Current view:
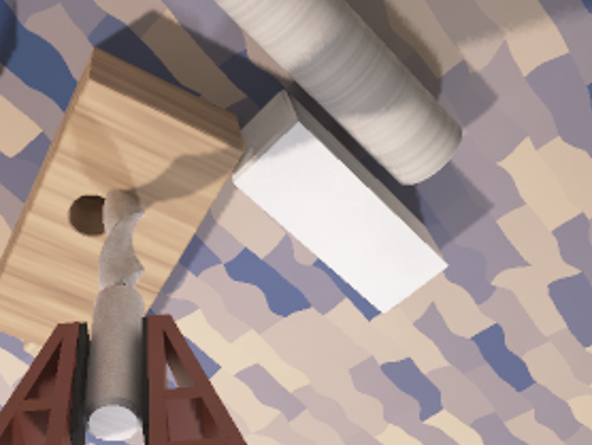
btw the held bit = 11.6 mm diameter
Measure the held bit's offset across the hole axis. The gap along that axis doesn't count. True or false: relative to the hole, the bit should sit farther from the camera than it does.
True

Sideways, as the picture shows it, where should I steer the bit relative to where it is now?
Further left

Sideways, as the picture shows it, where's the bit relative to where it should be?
Too far right

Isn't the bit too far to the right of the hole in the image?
Yes
